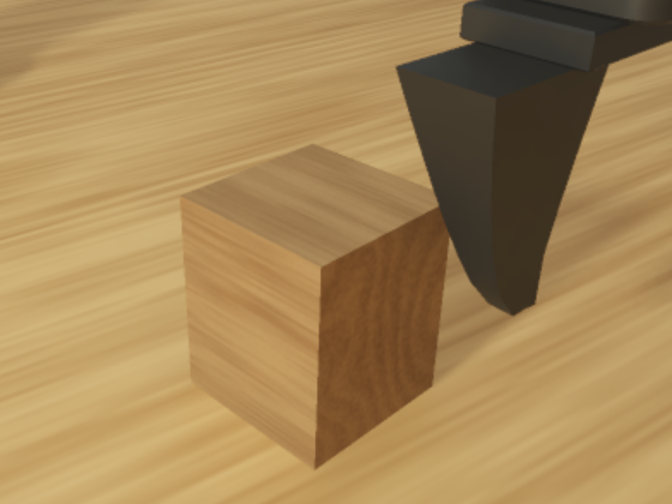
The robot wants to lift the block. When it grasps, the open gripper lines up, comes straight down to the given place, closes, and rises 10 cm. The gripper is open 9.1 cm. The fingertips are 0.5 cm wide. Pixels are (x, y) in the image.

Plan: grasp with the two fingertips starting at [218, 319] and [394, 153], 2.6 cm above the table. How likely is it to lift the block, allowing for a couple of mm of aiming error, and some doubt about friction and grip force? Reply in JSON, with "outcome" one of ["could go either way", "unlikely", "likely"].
{"outcome": "could go either way"}
